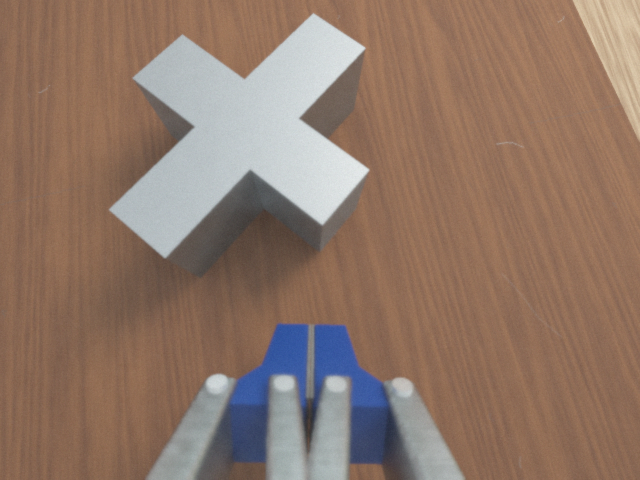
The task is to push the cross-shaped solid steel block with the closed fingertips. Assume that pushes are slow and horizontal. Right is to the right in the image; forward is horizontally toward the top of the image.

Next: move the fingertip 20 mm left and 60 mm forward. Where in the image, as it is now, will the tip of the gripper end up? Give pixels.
(257, 171)

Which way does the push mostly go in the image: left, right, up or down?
up

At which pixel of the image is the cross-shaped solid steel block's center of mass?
(255, 150)

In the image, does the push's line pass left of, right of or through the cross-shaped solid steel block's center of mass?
Through it

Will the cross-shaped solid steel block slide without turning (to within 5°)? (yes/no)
yes

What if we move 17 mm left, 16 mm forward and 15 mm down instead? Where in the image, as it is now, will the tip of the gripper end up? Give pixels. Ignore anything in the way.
(265, 300)

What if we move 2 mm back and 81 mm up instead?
(310, 383)

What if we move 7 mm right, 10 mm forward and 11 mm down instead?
(332, 317)

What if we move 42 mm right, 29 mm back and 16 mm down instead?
(436, 437)
